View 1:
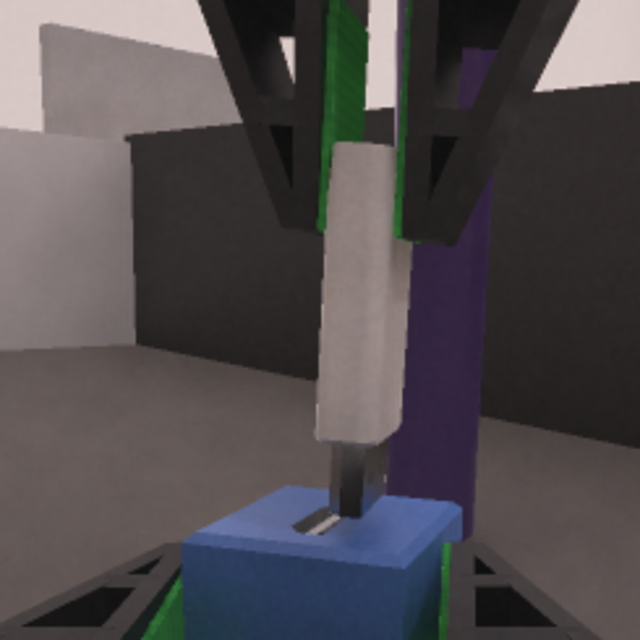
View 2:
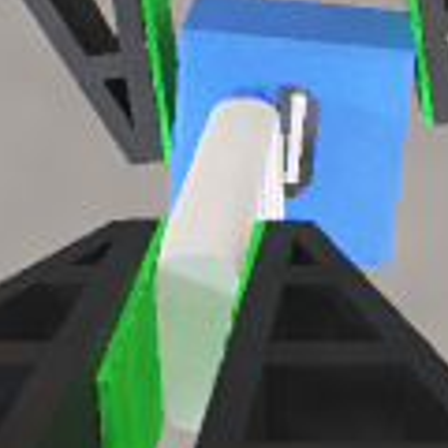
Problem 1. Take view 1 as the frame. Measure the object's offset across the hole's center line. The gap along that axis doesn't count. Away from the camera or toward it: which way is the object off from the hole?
toward
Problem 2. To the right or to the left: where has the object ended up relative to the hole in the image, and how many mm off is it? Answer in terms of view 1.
To the right, 3.8 mm
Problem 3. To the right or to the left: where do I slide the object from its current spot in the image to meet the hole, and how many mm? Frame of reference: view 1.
To the left, 3.8 mm
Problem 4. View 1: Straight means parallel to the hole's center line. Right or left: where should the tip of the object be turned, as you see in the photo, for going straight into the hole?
right
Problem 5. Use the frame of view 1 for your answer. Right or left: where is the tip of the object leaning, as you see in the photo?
left
